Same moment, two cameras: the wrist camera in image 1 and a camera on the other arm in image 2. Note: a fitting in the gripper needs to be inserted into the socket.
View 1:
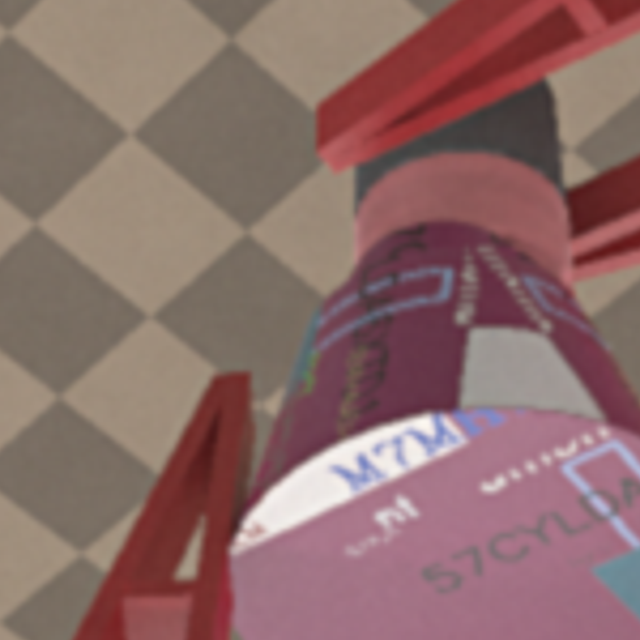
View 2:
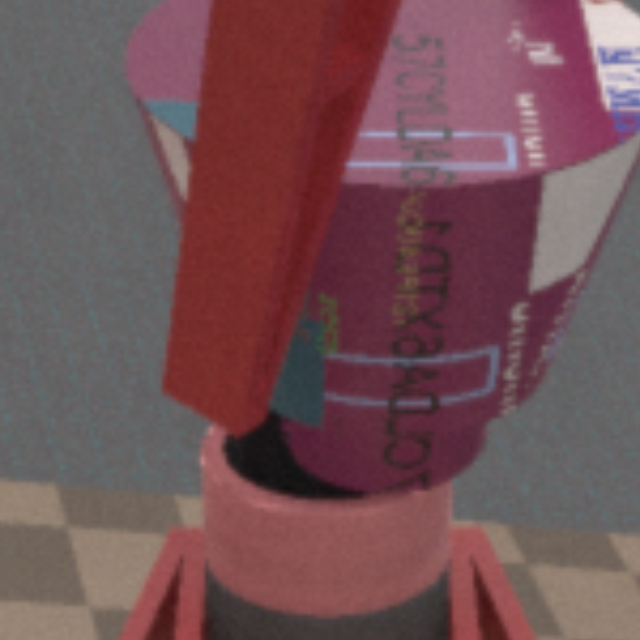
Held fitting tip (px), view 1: (436, 283)
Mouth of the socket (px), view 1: (465, 304)
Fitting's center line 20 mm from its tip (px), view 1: (458, 449)
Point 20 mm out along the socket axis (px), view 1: (475, 478)
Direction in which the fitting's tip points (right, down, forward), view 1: [-0.11, -0.68, 0.72]
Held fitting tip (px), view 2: (384, 435)
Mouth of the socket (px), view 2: (327, 445)
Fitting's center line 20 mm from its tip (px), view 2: (392, 218)
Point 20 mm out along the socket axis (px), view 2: (327, 219)
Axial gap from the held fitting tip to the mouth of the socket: 1 mm
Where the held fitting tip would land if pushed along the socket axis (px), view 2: (384, 443)
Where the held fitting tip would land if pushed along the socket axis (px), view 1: (436, 277)
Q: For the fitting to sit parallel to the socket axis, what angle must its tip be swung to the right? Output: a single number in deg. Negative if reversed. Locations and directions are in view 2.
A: 0.9
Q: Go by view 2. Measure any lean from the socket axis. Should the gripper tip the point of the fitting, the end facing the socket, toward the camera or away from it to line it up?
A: Toward the camera
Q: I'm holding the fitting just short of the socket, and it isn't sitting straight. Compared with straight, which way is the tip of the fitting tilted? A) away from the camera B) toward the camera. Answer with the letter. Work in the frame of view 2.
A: A
